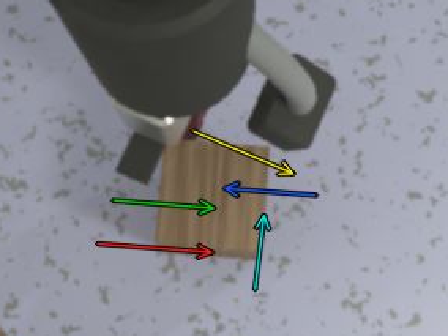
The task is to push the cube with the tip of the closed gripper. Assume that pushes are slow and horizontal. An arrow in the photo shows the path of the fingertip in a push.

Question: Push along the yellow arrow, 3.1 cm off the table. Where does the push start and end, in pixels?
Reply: From (193, 131) to (292, 173)

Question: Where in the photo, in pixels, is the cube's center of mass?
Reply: (215, 204)

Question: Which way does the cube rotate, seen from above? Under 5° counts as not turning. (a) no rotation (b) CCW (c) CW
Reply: c
